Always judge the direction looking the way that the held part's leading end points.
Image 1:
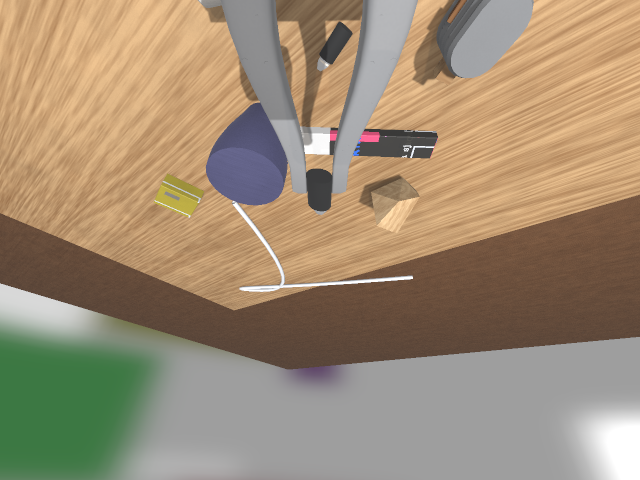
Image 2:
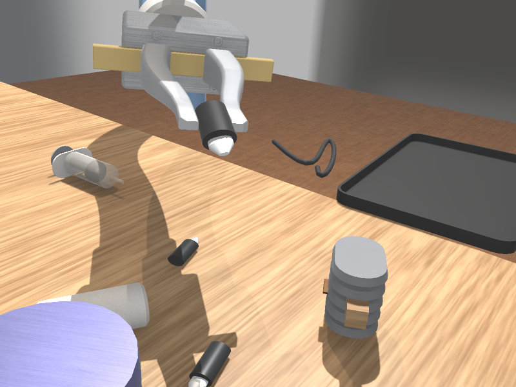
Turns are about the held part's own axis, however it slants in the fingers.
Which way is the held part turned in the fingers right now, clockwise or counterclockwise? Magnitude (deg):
16.2 degrees clockwise
